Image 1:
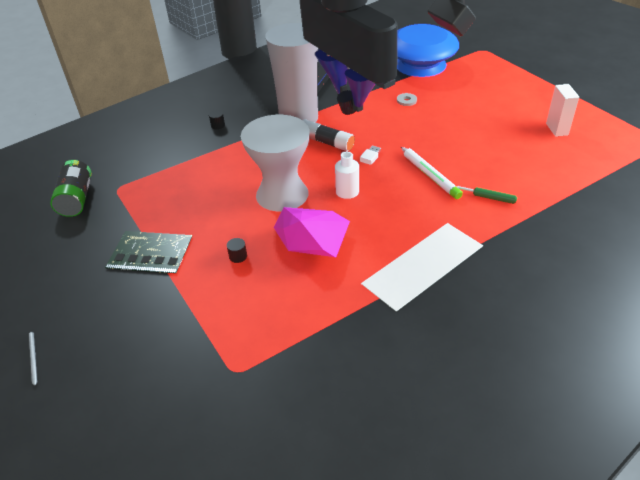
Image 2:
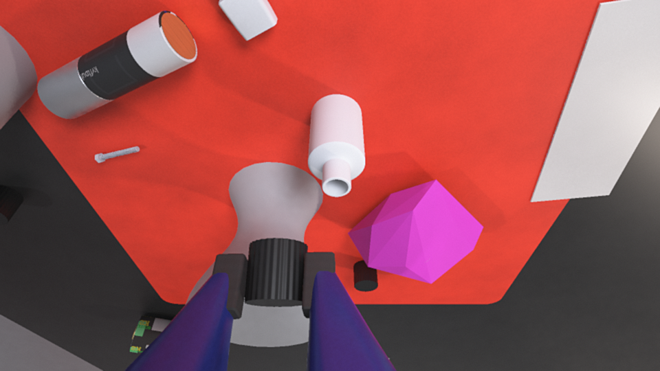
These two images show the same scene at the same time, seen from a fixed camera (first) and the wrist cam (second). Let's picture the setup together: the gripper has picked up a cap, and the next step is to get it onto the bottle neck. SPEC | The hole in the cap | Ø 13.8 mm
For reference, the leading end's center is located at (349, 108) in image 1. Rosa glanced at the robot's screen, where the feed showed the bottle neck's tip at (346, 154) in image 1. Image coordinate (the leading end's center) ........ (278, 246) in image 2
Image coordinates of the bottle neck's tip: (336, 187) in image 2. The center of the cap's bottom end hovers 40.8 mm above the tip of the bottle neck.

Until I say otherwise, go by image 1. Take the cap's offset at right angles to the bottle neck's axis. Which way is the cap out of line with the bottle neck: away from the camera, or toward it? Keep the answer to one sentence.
It is out of line away from the camera.

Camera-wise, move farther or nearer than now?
Nearer

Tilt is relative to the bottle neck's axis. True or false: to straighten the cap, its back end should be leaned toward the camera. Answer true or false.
false

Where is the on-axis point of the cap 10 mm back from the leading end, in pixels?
(347, 101)

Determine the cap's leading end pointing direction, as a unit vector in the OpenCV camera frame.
[0.29, 0.56, 0.78]

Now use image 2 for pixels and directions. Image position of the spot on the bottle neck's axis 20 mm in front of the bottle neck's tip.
(336, 225)

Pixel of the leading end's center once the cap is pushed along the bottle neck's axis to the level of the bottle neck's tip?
(289, 157)

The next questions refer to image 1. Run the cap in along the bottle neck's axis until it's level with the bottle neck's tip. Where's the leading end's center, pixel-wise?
(350, 141)
